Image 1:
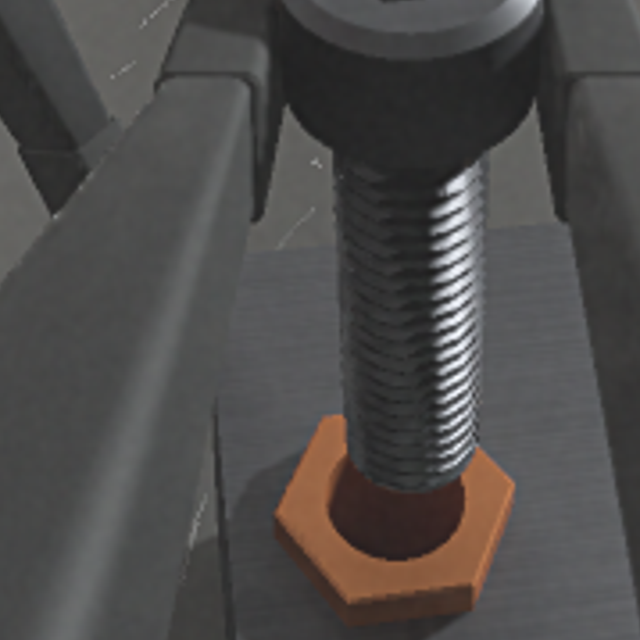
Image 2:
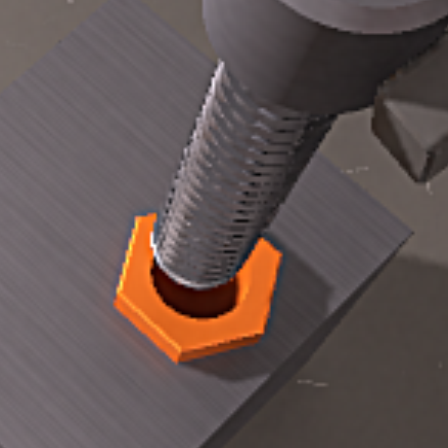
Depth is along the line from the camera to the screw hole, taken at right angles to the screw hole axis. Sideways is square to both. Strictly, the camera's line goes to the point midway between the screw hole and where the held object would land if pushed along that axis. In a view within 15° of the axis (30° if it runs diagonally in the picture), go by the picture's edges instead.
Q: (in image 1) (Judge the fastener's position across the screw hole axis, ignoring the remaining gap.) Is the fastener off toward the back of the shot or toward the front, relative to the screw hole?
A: Toward the back
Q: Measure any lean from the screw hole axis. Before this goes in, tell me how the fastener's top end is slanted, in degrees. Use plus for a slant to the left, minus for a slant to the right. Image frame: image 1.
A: +2°
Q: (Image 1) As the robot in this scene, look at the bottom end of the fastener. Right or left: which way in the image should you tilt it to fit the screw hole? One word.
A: left
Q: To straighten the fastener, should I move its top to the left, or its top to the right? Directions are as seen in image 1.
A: Top to the right
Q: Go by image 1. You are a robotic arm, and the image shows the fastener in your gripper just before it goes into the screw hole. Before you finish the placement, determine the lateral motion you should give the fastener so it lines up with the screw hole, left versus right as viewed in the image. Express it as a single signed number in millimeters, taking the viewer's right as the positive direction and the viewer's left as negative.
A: -2 mm
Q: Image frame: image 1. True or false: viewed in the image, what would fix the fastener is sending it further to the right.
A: False
